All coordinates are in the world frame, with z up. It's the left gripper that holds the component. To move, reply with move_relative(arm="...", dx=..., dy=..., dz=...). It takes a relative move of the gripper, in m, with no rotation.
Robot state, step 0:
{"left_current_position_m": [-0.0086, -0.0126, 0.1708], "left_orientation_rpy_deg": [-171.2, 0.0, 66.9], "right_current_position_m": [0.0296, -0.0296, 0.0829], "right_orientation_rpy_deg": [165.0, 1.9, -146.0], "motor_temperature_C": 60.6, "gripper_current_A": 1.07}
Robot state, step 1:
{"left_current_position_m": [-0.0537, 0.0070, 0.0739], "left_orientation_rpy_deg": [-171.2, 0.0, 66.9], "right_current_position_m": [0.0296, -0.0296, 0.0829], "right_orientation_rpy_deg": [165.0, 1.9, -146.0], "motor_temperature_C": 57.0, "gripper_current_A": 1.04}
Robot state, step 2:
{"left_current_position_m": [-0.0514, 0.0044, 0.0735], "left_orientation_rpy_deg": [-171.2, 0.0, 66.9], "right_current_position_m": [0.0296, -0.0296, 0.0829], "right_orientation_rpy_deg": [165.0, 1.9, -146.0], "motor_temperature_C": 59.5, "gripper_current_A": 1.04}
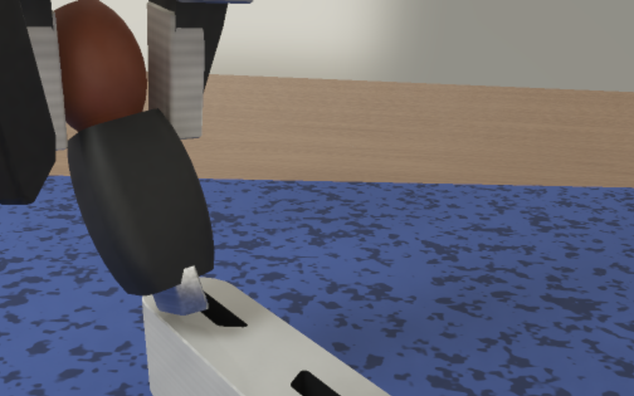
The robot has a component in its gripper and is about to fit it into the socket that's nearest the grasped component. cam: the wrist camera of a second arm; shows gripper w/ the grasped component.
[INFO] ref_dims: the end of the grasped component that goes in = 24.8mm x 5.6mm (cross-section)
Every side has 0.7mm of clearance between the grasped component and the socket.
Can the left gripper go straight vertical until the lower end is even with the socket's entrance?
move_relative(arm="left", dx=0.0000, dy=0.0000, dz=-0.0050)
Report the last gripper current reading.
1.04 A
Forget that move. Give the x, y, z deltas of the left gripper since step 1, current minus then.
[0.0023, -0.0026, -0.0004]
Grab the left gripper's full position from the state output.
[-0.0514, 0.0044, 0.0735]
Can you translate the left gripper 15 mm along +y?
move_relative(arm="left", dx=0.0000, dy=0.0150, dz=0.0000)
